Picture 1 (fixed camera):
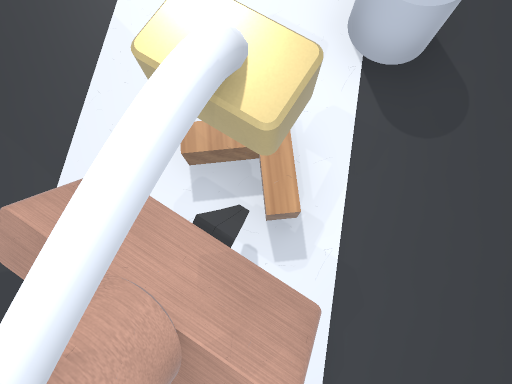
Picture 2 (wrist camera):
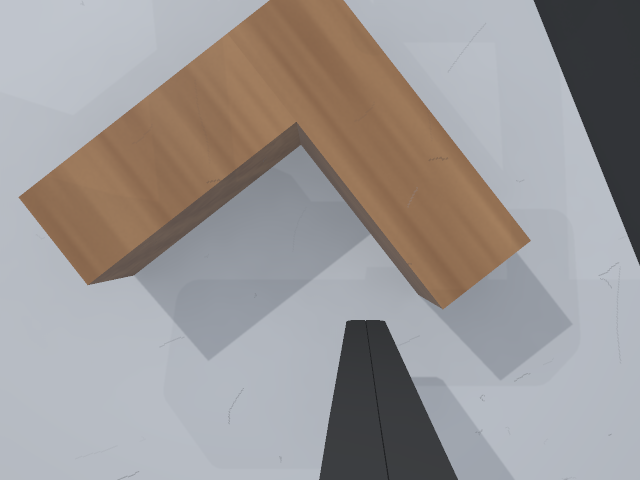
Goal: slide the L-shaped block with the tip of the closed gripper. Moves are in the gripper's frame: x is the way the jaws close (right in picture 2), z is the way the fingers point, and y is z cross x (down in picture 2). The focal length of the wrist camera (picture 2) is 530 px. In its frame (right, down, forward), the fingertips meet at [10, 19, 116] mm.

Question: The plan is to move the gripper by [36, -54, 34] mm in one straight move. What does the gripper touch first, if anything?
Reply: The L-shaped block

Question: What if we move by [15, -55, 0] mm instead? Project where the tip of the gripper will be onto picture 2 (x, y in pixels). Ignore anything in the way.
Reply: [482, 82]

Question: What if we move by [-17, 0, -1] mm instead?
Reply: [285, 331]

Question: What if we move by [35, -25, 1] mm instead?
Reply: [552, 236]
